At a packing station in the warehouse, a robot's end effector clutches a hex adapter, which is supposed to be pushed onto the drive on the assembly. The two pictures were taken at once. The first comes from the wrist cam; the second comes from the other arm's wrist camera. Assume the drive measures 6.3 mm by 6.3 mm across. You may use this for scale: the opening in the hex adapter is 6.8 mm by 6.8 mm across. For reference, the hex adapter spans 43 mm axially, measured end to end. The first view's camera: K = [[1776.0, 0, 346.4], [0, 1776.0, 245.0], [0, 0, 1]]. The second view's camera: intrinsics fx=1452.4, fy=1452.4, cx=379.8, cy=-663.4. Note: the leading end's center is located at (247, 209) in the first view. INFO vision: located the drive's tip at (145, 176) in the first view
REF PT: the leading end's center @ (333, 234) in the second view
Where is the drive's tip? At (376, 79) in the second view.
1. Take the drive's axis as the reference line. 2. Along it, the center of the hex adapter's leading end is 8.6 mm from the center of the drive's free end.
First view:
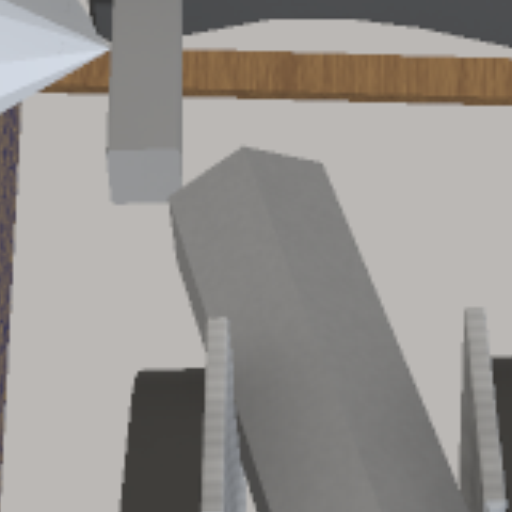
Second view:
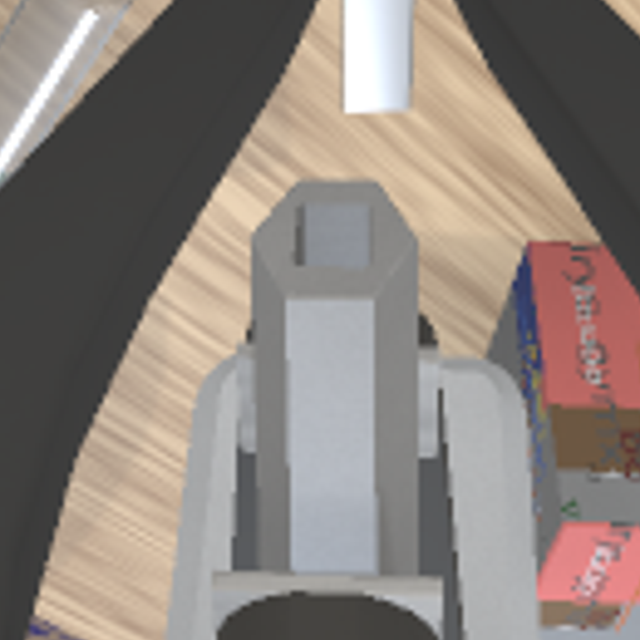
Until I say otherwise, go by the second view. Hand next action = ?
Swing the hex adapter's back end 13° farther from the camera, pivoting on its leading end. Turn it 2° clockwise, as seen from its back end. Move the hex adapter 0.0037 m right and 0.0089 m farther from the camera. Then guide it straight on.
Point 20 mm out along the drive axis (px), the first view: (141, 347)
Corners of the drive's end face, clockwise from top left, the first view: (105, 150), (179, 148), (183, 201), (111, 204)
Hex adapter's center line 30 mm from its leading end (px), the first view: (351, 492)
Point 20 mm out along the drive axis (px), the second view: (373, 220)
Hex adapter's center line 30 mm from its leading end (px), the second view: (337, 506)
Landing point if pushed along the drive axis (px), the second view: (333, 171)
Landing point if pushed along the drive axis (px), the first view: (245, 141)
